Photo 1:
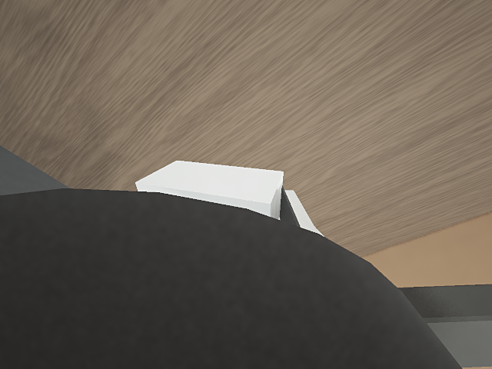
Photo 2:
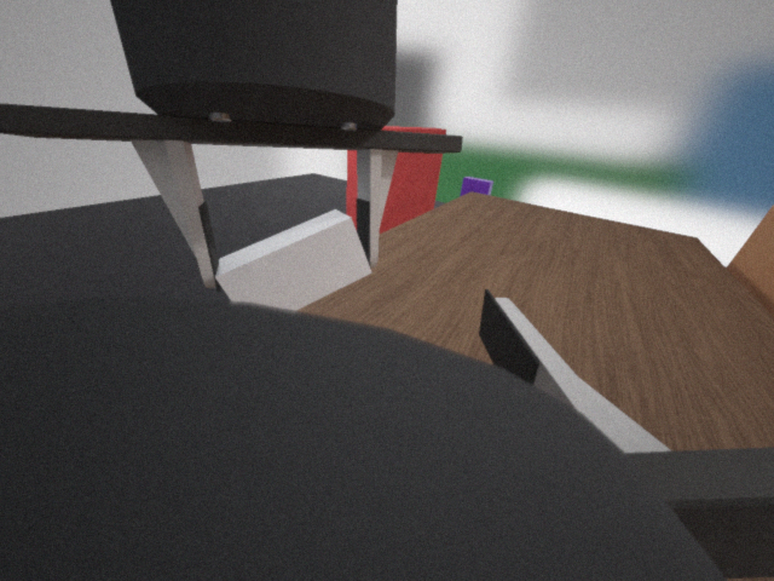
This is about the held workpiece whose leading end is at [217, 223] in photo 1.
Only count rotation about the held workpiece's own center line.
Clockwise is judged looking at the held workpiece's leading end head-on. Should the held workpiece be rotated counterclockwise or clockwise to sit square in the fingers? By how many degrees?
20° clockwise
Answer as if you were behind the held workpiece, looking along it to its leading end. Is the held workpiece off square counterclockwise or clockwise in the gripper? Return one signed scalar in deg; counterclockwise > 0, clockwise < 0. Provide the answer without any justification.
-20
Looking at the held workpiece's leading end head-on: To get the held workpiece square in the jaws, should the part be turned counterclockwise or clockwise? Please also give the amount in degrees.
20° clockwise
